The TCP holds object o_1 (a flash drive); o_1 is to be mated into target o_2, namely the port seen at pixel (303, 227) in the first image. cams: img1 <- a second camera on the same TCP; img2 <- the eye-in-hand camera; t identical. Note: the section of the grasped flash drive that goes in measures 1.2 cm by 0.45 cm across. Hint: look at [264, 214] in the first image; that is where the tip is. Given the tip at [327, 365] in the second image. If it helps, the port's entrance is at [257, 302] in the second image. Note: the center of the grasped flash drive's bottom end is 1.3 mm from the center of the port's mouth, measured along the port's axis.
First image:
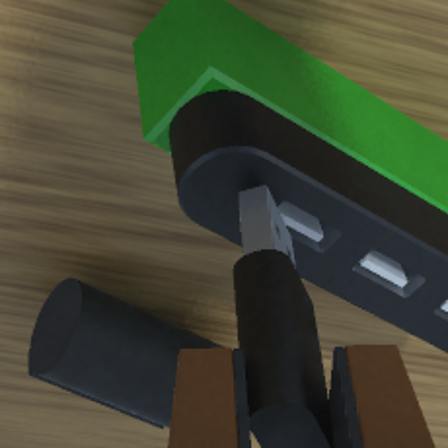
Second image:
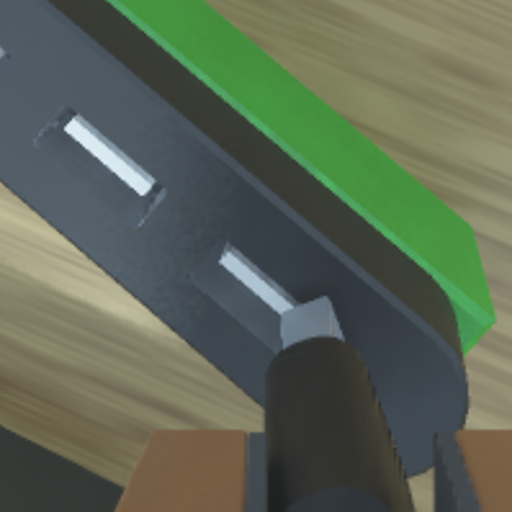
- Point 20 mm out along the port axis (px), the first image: [340, 345]
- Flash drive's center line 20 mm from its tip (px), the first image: [280, 341]
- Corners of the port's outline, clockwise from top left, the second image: [221, 236], [327, 327], [292, 367], [187, 277]
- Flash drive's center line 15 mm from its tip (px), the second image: [338, 454]
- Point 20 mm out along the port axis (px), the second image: [225, 424]
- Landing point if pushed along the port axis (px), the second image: [327, 358]
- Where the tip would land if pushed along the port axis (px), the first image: [262, 207]
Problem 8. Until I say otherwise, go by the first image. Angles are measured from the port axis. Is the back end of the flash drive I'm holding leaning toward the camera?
No.
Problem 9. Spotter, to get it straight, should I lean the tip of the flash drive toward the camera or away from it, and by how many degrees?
Away from the camera, 2°
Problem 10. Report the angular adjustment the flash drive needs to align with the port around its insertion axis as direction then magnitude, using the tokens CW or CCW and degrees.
CCW 30
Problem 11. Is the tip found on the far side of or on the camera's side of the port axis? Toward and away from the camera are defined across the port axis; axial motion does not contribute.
Camera's side
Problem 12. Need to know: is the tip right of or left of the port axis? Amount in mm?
5.1 mm left
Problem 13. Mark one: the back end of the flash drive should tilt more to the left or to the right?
right
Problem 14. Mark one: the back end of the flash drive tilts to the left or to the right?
left
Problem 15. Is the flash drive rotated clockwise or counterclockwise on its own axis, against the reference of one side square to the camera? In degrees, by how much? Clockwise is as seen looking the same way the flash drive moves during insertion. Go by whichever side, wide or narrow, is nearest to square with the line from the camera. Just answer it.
14° counterclockwise
